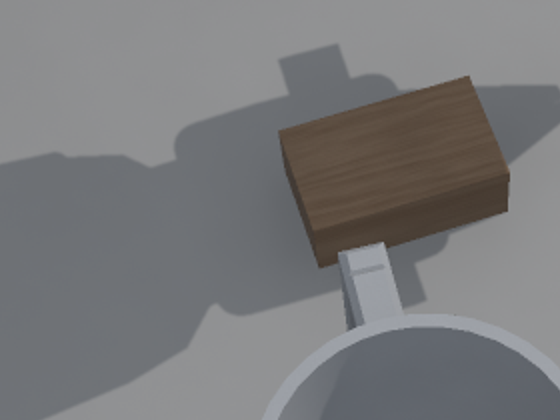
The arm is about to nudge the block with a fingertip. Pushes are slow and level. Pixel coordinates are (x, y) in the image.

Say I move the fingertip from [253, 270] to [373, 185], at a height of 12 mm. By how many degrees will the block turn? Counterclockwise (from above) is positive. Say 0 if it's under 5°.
0
